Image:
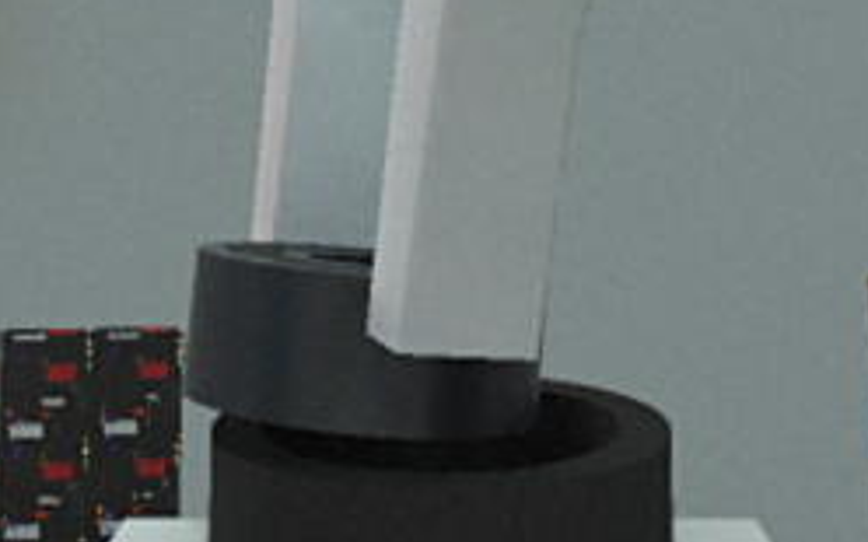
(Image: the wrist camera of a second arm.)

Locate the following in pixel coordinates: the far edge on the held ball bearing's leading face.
(361, 378)
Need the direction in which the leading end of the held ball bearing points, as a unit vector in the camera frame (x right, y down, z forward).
[-0.09, 0.98, -0.17]
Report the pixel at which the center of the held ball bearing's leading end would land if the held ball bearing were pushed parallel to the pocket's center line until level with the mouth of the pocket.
(359, 429)
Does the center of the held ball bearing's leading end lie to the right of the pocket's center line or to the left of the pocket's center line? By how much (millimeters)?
Left, 6.6 mm
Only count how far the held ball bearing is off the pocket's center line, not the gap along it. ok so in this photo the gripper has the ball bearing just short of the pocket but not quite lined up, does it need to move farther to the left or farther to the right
farther to the right
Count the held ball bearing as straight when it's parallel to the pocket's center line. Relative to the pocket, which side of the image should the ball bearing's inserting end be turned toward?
Right
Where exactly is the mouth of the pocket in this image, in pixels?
(441, 423)
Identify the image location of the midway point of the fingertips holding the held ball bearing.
(375, 301)
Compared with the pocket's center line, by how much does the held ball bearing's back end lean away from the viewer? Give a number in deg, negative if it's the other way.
5
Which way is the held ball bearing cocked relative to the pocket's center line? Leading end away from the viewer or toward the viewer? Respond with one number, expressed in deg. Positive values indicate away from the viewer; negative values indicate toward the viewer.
-5
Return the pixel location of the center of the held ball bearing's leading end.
(359, 404)
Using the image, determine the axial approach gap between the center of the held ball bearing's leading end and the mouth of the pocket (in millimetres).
1.9 mm
